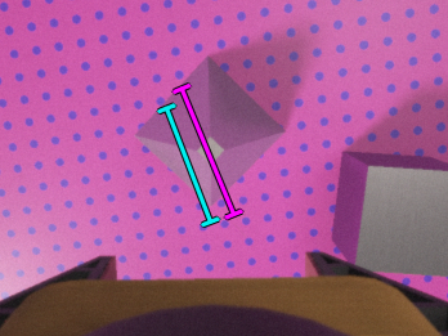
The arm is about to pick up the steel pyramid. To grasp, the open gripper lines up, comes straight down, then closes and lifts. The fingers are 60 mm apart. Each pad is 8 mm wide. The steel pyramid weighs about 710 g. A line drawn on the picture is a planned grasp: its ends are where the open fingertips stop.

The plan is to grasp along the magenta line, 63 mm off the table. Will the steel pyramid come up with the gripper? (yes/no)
no
